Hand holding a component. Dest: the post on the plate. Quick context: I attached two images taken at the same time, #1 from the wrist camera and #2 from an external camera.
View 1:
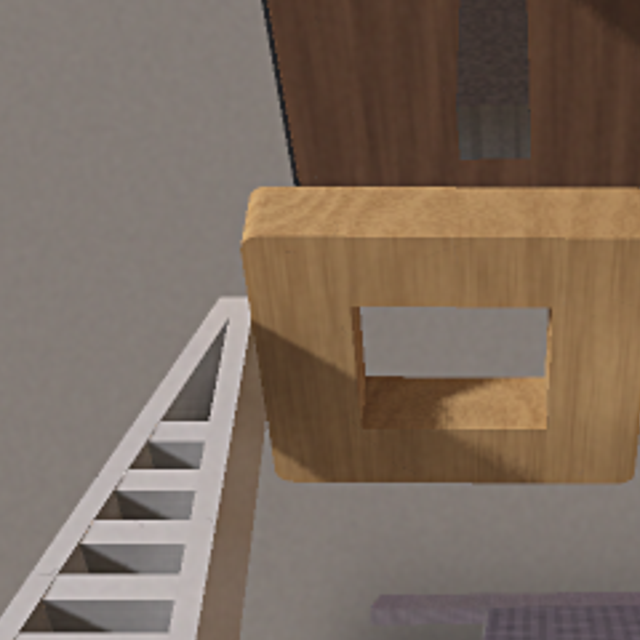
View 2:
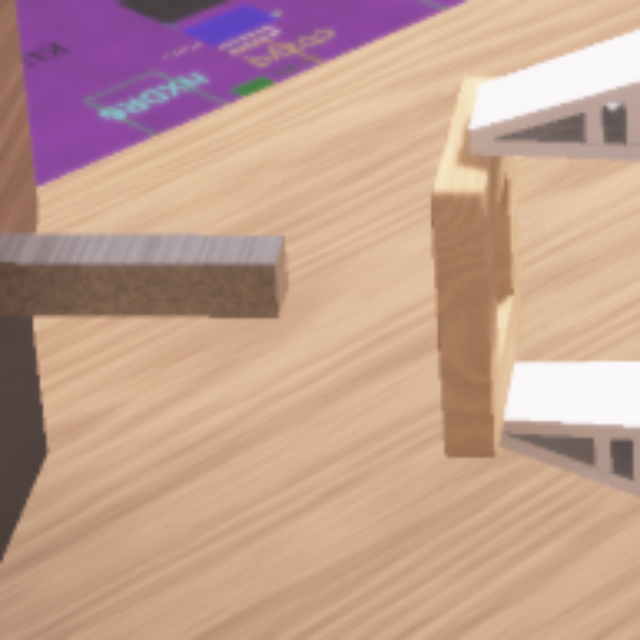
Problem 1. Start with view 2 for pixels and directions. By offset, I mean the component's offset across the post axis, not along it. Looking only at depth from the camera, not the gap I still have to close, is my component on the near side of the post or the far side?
It's on the near side.
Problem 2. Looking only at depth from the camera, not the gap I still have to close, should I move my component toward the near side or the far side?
Toward the far side.
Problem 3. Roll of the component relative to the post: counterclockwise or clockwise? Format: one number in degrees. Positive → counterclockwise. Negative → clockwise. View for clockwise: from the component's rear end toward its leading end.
-2
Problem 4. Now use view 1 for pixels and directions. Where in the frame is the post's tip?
(494, 132)
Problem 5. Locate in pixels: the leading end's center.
(454, 318)
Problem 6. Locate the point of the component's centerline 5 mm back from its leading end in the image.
(453, 357)
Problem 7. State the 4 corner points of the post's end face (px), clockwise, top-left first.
(456, 106), (529, 104), (531, 157), (460, 159)
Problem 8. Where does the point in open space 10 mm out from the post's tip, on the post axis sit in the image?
(494, 196)
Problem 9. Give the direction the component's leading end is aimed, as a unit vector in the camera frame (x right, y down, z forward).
[0.01, -0.65, 0.76]
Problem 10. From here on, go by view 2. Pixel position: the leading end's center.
(453, 262)
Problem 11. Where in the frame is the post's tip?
(281, 276)
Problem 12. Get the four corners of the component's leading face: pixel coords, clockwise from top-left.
(463, 73), (475, 323), (444, 462), (429, 193)
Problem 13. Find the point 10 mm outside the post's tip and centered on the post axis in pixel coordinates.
(355, 276)
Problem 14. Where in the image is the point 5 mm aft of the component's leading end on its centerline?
(491, 262)
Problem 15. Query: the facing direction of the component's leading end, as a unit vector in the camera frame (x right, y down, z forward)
[-0.99, 0.01, 0.11]
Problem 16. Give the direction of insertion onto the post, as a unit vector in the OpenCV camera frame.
[-0.99, 0.01, 0.11]
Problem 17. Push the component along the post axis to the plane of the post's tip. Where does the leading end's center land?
(275, 261)
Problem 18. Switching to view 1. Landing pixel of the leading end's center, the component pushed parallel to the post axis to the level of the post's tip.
(458, 155)
